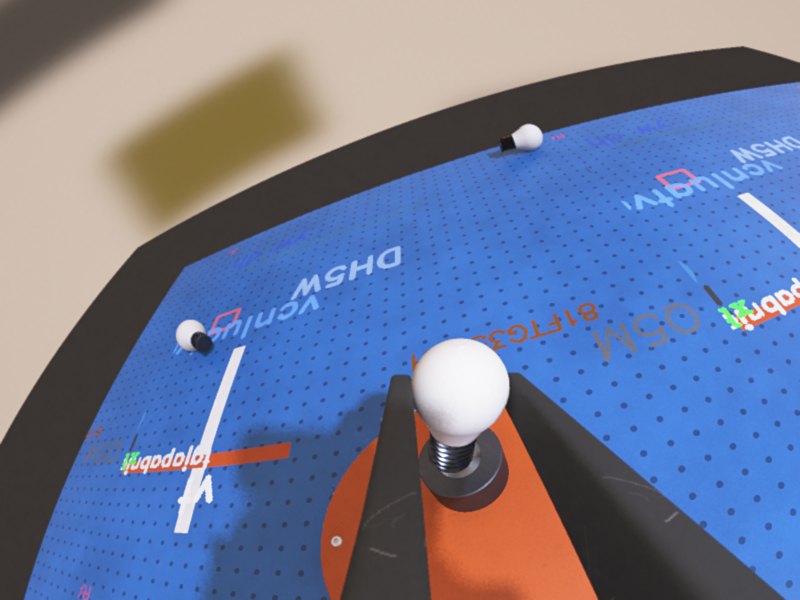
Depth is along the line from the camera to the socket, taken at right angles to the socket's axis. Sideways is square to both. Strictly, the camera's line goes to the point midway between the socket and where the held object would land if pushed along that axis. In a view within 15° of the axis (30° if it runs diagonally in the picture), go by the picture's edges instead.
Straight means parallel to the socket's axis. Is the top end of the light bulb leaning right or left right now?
Right
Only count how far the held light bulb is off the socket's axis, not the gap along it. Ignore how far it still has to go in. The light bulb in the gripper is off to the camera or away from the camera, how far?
To the camera, 5.4 mm.
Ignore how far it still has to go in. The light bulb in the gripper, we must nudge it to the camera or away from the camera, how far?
Away from the camera, 5.4 mm.
